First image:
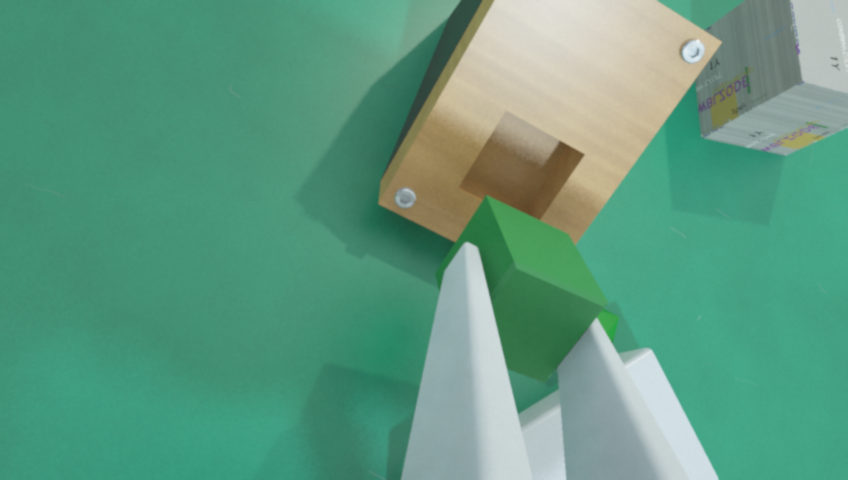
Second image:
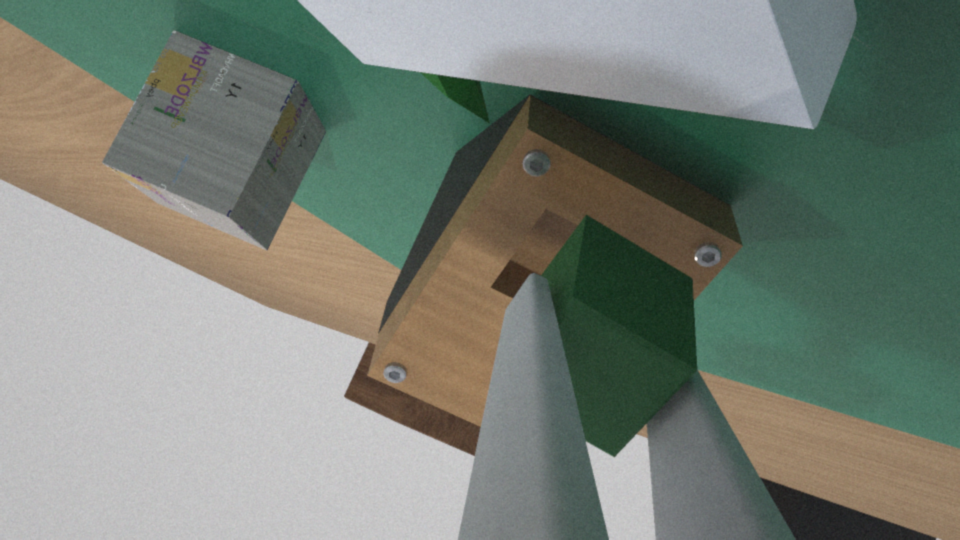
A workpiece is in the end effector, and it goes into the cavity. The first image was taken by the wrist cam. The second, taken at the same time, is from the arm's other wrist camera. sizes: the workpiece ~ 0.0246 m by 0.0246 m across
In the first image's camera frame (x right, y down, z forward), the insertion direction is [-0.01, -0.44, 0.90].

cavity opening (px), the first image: (520, 171)
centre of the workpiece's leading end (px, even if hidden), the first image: (500, 251)
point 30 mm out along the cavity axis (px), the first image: (538, 217)
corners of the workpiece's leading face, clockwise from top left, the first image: (486, 197), (562, 233), (513, 301), (439, 270)
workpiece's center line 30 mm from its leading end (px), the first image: (529, 323)
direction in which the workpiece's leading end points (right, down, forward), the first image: [-0.11, -0.50, 0.86]
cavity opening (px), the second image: (564, 273)
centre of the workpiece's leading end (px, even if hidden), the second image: (604, 288)
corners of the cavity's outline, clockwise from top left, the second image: (546, 208), (641, 258), (581, 332), (490, 287)
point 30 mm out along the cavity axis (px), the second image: (564, 357)
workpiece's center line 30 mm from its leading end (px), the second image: (594, 378)
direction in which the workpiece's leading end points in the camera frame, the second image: [0.18, -0.51, 0.84]
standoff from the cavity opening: 22.9 mm
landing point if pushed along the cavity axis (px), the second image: (600, 227)
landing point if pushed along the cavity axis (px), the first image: (491, 214)

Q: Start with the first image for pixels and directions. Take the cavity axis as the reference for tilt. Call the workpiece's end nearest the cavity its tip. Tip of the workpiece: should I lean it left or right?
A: Right.

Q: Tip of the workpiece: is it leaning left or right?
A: Left.

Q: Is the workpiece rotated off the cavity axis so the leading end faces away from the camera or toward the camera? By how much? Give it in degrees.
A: toward, 5.6 degrees

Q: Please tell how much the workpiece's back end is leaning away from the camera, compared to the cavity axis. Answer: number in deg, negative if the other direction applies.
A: 5.6

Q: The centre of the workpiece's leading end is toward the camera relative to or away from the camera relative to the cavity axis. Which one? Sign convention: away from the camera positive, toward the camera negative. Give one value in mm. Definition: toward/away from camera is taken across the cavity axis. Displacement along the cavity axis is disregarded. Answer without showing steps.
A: 9.7

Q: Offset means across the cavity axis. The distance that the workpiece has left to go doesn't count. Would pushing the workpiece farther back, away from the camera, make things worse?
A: Yes

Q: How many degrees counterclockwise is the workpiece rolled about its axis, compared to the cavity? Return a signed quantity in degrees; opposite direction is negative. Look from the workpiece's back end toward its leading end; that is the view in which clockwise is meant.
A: -0.1
